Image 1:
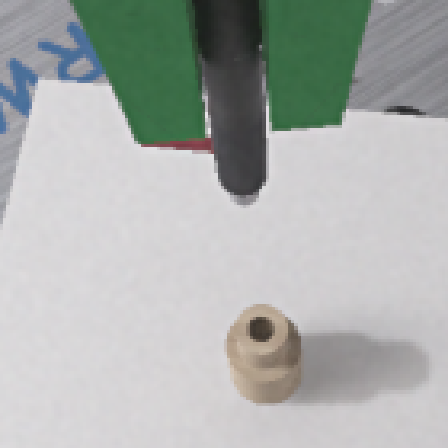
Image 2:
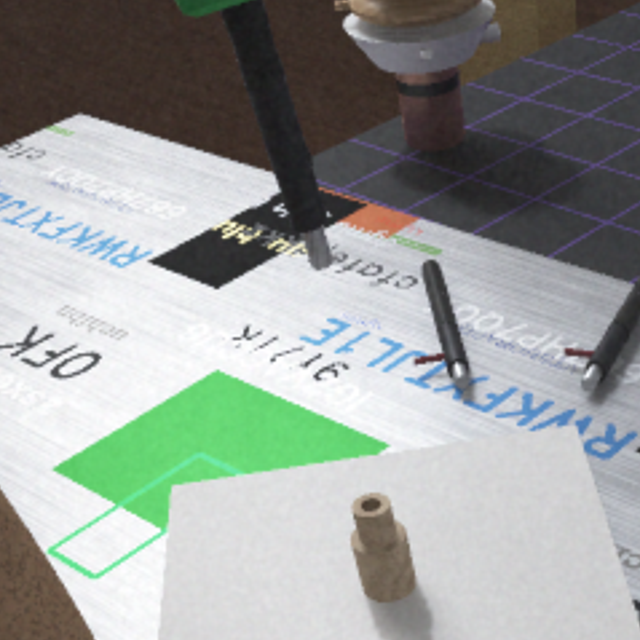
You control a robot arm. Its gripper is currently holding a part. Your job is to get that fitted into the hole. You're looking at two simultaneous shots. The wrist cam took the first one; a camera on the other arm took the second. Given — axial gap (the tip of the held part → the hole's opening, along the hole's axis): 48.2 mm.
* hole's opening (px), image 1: [261, 329]
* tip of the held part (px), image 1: [244, 191]
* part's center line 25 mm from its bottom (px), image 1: [236, 113]
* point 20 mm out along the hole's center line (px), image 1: [255, 282]
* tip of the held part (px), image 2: [322, 264]
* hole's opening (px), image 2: [371, 504]
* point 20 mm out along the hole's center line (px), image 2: [350, 416]
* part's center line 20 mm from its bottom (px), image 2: [282, 135]
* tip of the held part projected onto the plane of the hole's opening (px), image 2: [377, 503]
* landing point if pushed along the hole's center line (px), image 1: [260, 320]

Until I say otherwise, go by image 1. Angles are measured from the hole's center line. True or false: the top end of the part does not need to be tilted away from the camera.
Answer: False

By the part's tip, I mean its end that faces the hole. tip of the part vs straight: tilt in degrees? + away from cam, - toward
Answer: +5°

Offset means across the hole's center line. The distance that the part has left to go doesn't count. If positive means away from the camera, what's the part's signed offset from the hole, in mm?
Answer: +1 mm
